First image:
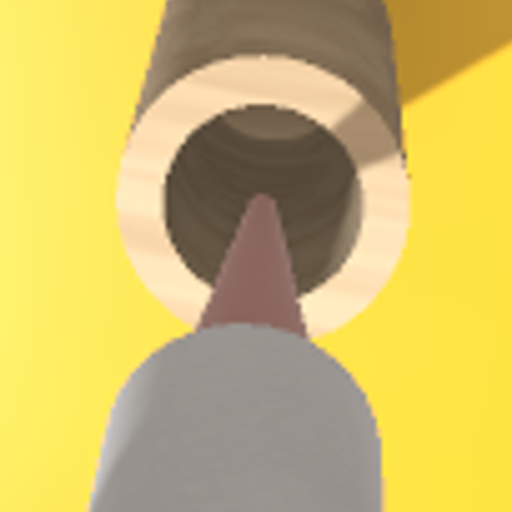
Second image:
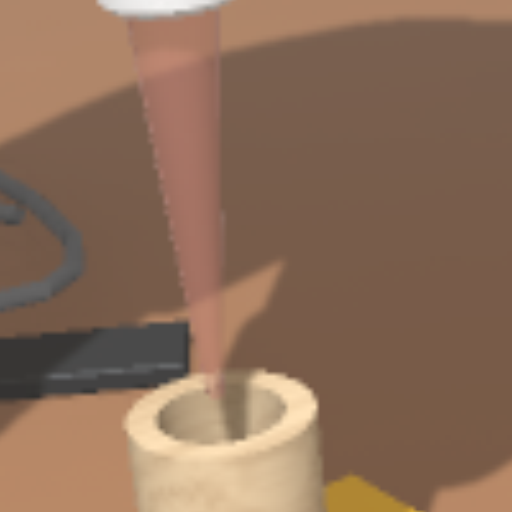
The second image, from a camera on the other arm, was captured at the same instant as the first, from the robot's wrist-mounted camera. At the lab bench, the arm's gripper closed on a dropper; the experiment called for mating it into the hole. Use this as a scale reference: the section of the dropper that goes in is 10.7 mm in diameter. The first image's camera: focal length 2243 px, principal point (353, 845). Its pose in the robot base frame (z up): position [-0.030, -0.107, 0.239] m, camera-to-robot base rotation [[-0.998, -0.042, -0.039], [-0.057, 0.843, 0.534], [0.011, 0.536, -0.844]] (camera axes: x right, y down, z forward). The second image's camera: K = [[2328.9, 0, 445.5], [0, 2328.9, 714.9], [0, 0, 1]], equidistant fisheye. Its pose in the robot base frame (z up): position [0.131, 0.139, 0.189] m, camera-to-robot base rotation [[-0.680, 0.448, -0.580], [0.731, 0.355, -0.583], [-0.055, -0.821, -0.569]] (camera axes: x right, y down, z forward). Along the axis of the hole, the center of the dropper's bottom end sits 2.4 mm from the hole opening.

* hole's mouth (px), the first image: (263, 206)
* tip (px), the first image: (262, 207)
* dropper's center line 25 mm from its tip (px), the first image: (254, 313)
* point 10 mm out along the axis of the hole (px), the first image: (260, 245)
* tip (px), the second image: (215, 394)
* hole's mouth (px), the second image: (220, 413)
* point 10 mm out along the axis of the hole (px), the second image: (212, 338)
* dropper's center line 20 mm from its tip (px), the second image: (197, 241)
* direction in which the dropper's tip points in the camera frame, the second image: [0.06, 0.82, 0.57]
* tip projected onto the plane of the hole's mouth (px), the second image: (217, 412)
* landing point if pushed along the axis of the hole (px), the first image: (263, 199)
